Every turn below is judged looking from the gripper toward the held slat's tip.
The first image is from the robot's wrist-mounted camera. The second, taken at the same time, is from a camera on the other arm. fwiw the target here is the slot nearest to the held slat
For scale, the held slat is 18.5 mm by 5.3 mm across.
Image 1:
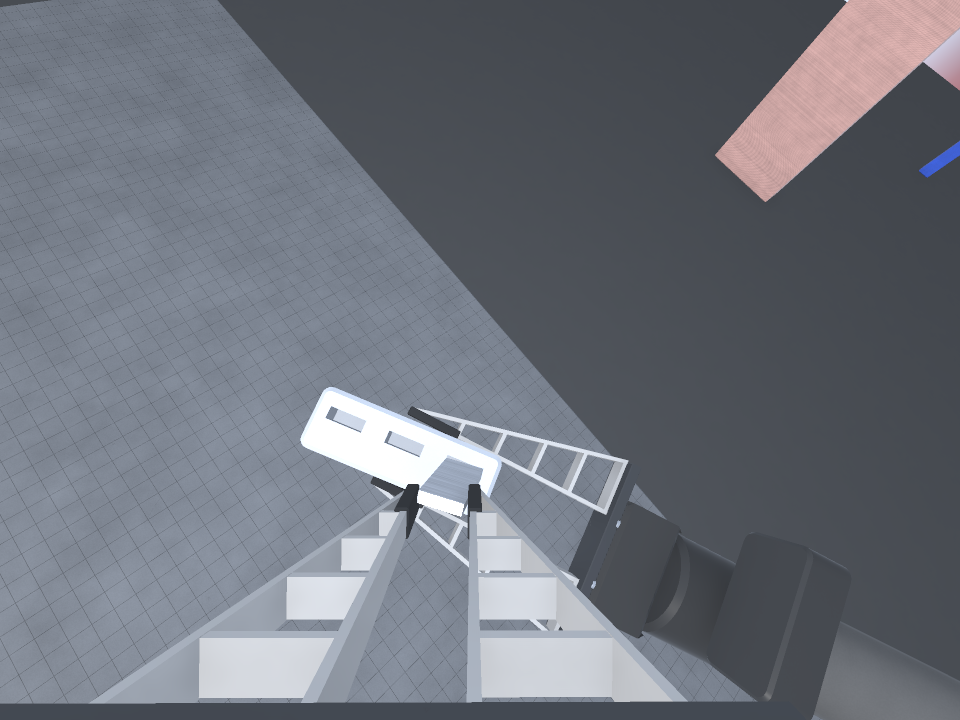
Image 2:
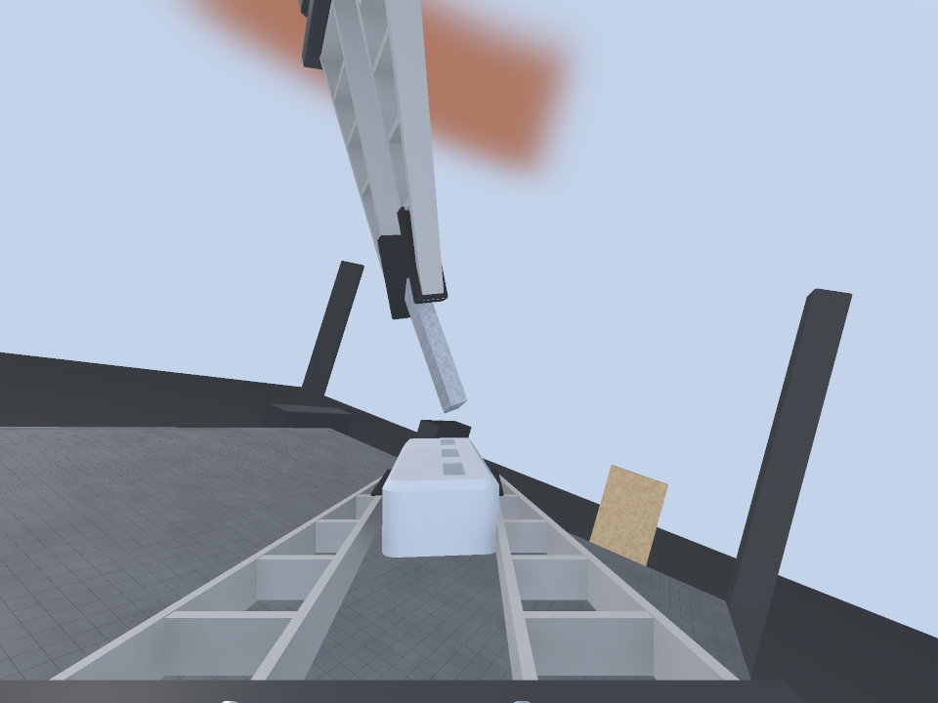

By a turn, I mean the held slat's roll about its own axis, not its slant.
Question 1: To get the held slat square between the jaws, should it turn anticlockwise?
Yes
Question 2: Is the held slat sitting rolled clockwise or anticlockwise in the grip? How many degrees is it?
Clockwise, 13 degrees
